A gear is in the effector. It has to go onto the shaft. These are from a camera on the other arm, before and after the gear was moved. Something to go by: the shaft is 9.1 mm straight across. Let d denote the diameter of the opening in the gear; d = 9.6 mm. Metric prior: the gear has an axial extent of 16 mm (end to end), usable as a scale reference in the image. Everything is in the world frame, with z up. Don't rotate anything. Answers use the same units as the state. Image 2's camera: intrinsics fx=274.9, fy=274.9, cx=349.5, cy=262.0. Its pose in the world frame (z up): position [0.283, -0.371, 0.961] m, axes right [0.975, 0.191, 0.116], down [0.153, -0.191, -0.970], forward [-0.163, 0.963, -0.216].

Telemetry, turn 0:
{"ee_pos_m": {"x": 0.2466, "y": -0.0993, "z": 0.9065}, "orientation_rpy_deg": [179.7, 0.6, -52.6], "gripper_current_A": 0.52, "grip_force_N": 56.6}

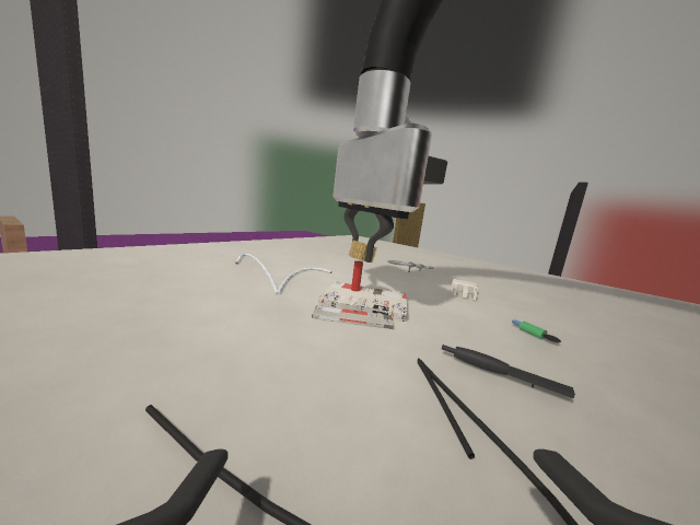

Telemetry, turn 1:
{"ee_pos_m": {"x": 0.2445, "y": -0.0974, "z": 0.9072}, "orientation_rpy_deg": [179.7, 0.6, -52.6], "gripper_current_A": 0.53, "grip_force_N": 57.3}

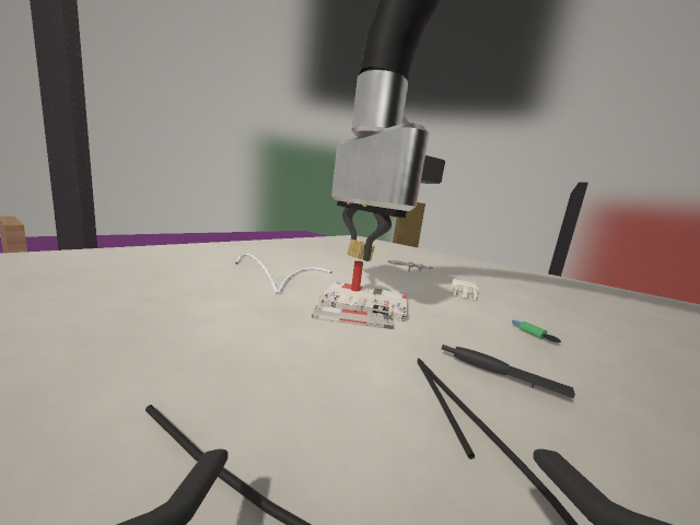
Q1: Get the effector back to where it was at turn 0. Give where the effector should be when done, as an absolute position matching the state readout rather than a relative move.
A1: {"x": 0.2466, "y": -0.0993, "z": 0.9065}
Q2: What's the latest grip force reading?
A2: 57.3 N
